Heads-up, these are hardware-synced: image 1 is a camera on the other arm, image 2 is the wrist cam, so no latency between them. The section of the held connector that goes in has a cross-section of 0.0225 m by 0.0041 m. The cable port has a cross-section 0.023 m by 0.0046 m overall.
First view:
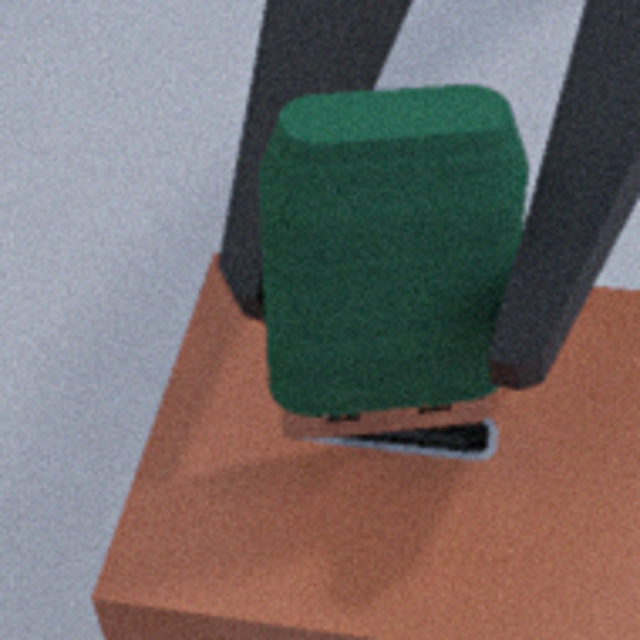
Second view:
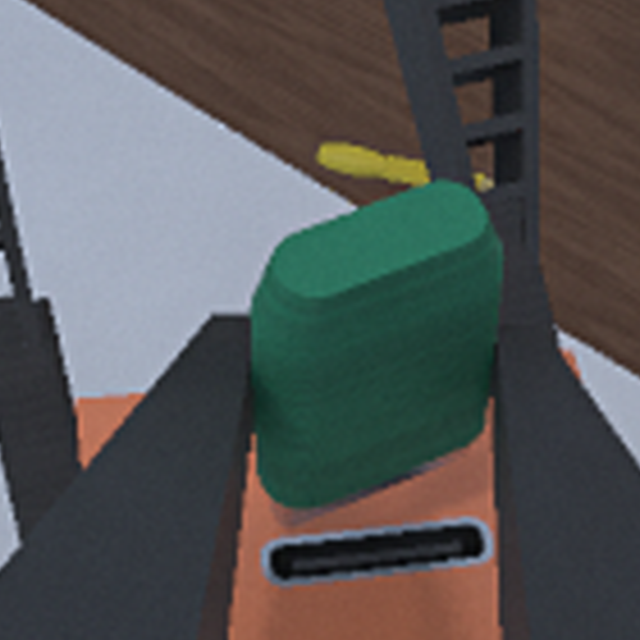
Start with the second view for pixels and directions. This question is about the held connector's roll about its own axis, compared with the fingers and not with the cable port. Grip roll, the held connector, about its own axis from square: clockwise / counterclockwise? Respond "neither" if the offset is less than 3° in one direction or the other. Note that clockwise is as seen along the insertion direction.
Counterclockwise

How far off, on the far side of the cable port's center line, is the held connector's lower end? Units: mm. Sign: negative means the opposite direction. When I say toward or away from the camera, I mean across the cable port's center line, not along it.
4.3

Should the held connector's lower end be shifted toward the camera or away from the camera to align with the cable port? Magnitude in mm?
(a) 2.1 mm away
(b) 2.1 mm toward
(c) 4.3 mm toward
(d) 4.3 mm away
c

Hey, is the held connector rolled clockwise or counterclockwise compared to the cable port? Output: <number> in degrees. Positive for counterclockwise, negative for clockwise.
18

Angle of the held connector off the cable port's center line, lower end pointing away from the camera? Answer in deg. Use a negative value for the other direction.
5

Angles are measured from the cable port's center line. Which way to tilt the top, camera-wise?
Away from the camera.
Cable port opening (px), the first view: [388, 427]
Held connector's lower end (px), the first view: [384, 418]
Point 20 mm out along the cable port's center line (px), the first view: [386, 306]
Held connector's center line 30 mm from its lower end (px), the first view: [393, 196]
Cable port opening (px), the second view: [377, 552]
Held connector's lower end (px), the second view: [370, 478]
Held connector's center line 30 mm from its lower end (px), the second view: [377, 301]
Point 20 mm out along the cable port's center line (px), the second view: [385, 433]
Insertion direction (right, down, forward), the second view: [-0.03, 0.81, 0.58]
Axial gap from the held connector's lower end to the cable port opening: 7.2 mm
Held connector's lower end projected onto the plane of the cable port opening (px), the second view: [368, 519]
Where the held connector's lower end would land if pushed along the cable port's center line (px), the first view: [385, 459]

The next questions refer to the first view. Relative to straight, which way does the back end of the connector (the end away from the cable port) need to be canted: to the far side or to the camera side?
Camera side

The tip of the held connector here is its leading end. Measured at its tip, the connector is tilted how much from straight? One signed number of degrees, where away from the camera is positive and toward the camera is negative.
-4°
